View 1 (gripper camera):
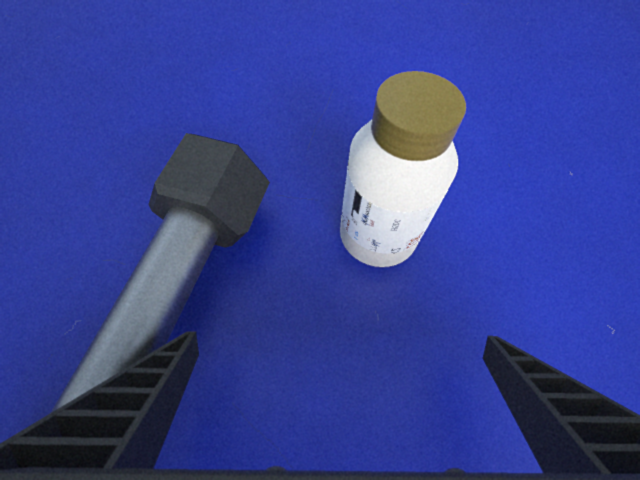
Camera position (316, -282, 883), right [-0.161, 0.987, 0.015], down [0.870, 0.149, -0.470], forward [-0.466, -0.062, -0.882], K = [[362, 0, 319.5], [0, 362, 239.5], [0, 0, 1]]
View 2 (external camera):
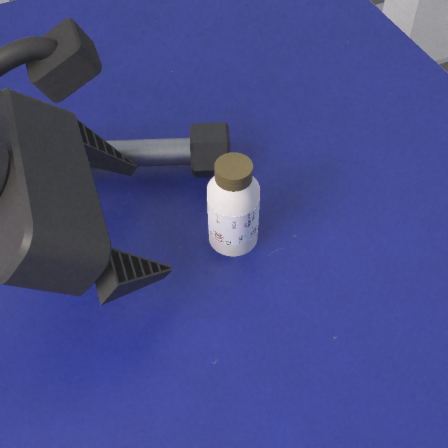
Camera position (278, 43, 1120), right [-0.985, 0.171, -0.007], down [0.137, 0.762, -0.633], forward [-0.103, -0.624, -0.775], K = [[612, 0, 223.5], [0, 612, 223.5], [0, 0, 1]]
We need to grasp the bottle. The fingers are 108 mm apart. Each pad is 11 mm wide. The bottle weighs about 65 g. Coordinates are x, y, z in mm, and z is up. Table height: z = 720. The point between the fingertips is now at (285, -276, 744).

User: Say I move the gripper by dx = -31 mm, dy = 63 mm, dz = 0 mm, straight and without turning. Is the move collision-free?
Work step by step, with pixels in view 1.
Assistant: Path of the gripper's tip: (341, 345) to (505, 294)
Height above the table: 24 mm to 24 mm
Nothing is in the way.
Answer: Yes
